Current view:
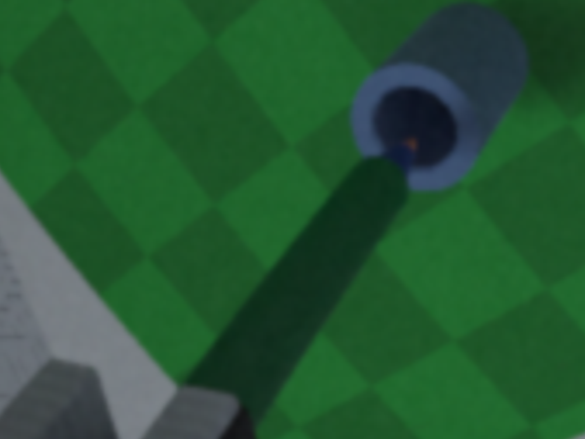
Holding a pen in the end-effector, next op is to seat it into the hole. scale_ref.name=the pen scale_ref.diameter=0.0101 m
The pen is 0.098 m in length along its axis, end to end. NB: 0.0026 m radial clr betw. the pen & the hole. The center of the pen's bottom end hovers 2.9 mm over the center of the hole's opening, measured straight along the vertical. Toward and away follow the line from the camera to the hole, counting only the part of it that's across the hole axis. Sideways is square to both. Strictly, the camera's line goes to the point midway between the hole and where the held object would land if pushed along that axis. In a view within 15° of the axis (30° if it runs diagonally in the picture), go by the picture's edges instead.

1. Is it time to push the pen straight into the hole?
Yes. It's lined up and straight, so guide it straight in.
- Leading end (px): (413, 141)
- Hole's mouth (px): (414, 129)
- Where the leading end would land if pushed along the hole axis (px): (418, 134)
